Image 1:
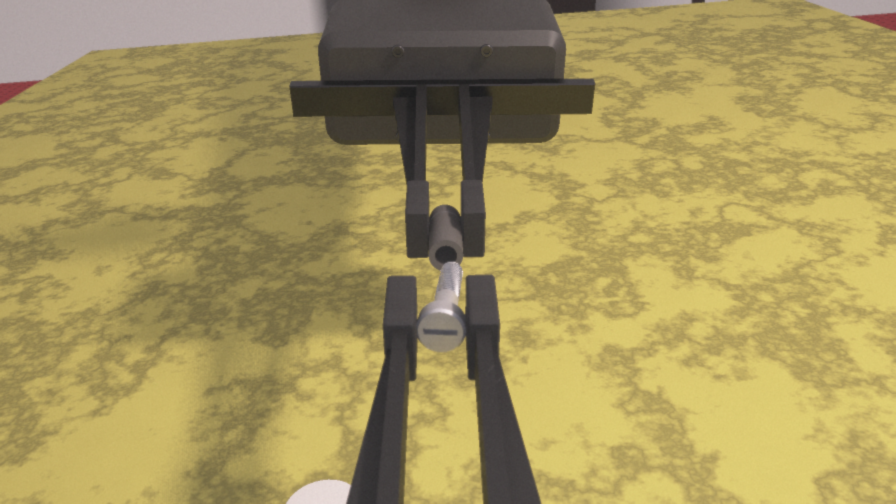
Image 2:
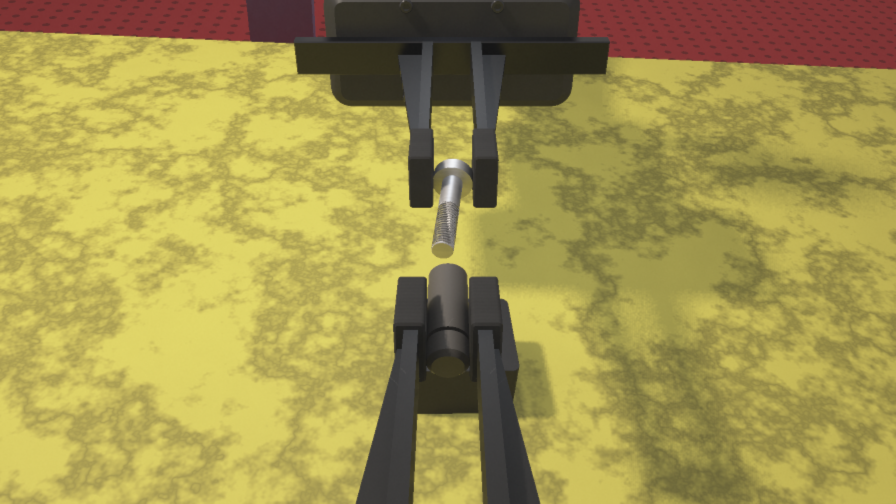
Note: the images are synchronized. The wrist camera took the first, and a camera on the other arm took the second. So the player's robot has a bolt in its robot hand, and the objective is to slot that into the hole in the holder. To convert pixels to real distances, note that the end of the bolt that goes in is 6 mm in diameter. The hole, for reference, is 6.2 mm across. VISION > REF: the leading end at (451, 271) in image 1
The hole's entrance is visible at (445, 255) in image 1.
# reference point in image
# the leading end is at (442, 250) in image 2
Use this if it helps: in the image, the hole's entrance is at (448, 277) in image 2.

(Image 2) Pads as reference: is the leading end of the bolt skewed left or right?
left

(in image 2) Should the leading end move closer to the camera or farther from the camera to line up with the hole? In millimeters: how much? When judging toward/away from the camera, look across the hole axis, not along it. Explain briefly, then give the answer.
Image 2: leading end at (442, 250), hole at (448, 277)
Image 1: leading end at (451, 271), hole at (445, 255)
Let g be the gap along the axis, d the offset away from image 2's camera, and s the offset to the right in image 2
s ≈ -1.4 mm
In image 2 it looks 6.8 mm out along the axis: 0.69 g - 0.72 d = 6.8
In image 1 it looks 4.2 mm out along the axis: 0.42 g + 0.91 d - 0.01 s = 4.2
Solving: g = 9.9 mm, d = 0.0 mm
Answer: 0.0 mm

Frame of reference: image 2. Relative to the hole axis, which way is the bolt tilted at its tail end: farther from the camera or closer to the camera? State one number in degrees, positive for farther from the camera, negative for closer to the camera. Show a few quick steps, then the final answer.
Leading end at (442, 250)
30 mm back along its center line: (453, 179)
If it were straight, that would be at (442, 180)
The difference has a component of 1.9 px closer to the camera
At about 2.85 px/mm, that's 1.9 / 2.85 = 0.7 mm
Its tail end leans asin(0.7 / 30) = 1° that way, so its leading end points farther from the camera
Answer: -1

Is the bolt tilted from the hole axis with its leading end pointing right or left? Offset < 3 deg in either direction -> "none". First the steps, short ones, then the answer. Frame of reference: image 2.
Leading end at (442, 250)
30 mm back along its center line: (453, 179)
If it were straight, that would be at (442, 180)
The difference has a component of 10.2 px right
At about 3.52 px/mm, that's 10.2 / 3.52 = 2.9 mm
Its tail end leans asin(2.9 / 30) = 6° that way, so its leading end points left
Answer: left

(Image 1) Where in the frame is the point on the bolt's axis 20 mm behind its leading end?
(445, 306)

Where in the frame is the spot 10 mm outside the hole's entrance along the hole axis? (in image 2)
(448, 250)

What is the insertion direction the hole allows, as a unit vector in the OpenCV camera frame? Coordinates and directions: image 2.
[0.00, 0.67, -0.75]

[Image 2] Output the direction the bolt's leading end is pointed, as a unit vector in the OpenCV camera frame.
[-0.10, 0.68, -0.73]

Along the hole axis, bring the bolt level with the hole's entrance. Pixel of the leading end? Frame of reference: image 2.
(442, 277)

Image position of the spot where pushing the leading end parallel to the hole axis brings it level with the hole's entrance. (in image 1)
(451, 255)
